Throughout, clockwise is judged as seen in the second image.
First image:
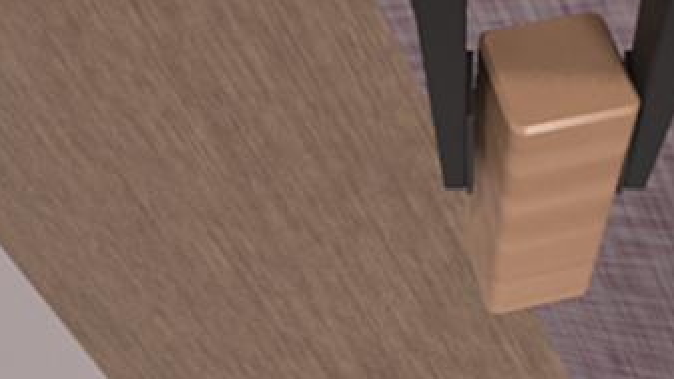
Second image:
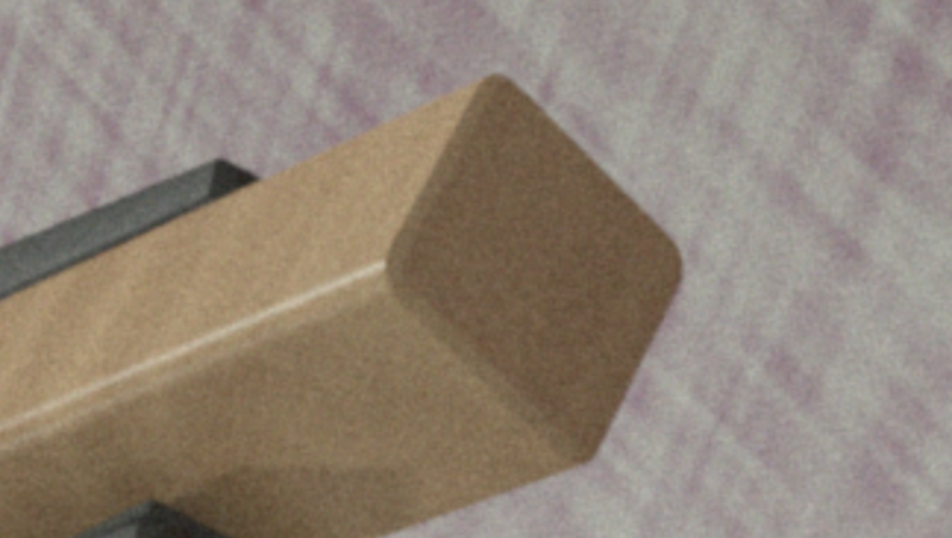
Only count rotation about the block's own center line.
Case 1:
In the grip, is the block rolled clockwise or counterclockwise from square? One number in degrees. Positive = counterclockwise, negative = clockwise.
-15.6
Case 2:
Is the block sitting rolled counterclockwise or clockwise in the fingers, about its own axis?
Clockwise
